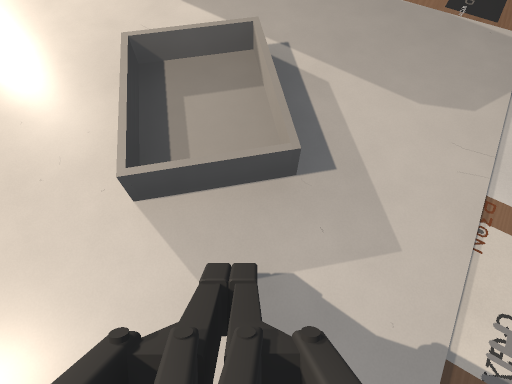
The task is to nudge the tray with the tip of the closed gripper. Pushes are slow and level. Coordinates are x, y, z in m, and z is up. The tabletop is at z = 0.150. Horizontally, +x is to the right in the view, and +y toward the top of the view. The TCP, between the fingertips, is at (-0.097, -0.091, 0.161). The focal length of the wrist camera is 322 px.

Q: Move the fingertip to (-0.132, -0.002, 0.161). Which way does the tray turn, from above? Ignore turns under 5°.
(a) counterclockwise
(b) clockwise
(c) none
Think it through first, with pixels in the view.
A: The push goes from (232, 288) to (171, 119).
In the view, it goes mostly up.
The center of mass is at (203, 104). Projected to the push's height, it's at (202, 98).
The push's line passes left of the center of mass.
Pushing up, left of the center of mass, turns it clockwise.
Answer: b

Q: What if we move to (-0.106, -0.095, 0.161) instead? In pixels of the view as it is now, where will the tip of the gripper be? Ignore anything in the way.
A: (208, 300)

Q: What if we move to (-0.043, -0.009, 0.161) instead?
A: (341, 129)
